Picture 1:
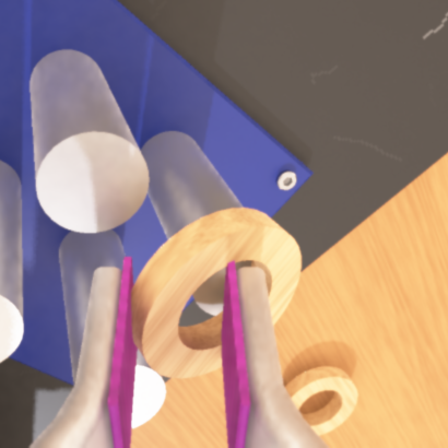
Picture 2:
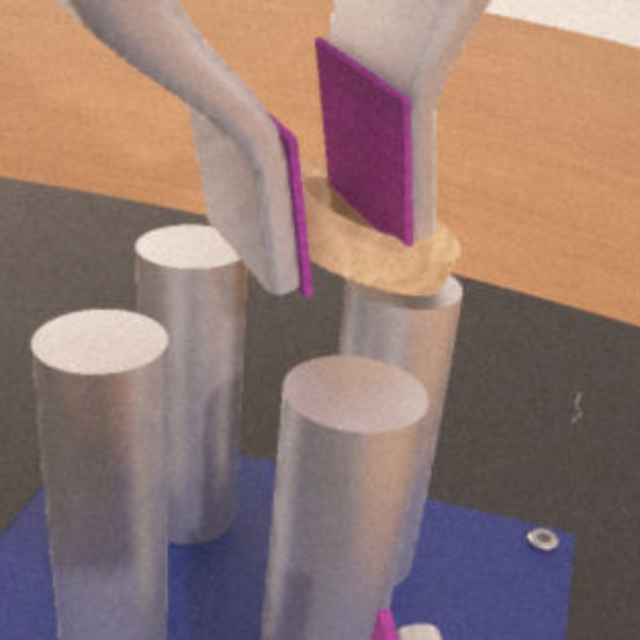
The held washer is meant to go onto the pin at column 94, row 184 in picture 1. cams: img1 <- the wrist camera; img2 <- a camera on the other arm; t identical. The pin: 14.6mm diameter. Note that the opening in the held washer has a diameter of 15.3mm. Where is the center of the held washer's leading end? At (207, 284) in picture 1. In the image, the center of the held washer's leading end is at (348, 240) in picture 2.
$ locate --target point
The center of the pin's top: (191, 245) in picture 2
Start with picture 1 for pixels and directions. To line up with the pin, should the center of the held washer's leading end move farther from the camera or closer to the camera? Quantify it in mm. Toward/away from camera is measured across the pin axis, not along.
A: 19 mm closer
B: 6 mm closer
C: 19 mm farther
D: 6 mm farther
A

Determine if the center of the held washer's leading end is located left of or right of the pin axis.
right

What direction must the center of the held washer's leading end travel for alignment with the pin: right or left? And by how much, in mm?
9 mm left

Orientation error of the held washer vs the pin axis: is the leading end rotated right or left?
left

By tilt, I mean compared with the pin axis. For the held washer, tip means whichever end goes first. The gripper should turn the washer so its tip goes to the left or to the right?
So the tip goes to the right.

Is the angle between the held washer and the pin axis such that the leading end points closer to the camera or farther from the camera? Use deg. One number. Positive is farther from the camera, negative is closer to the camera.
-12

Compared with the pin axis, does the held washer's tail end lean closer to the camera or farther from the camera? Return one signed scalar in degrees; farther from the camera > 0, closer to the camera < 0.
12
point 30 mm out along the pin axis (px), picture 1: (135, 340)
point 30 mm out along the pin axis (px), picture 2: (192, 19)
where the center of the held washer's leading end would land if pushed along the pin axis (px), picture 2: (344, 277)
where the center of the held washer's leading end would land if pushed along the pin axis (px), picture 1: (197, 264)

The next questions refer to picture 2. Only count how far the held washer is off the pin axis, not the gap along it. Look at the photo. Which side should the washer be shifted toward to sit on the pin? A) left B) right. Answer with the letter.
A

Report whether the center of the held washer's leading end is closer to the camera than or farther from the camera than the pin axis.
closer

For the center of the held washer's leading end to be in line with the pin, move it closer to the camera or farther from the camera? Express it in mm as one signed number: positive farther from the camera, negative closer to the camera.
7
